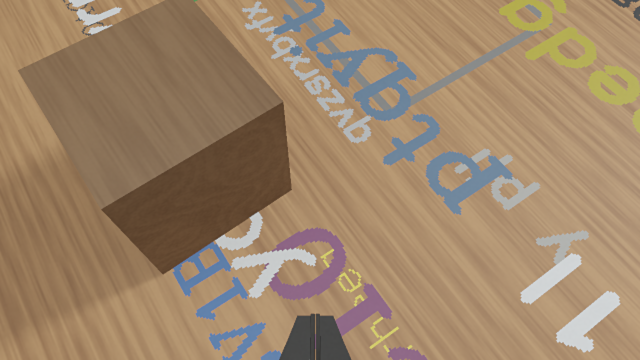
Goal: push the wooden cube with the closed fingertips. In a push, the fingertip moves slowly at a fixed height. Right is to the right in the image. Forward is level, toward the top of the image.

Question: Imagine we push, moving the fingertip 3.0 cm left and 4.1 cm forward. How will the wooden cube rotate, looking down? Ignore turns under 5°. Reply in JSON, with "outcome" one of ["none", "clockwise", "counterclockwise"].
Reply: {"outcome": "none"}

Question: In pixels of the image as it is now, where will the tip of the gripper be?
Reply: (198, 169)

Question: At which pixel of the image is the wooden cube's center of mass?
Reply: (173, 138)

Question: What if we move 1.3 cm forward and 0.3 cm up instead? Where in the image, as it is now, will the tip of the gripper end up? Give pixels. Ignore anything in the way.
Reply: (315, 269)

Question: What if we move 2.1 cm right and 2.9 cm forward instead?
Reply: (400, 212)
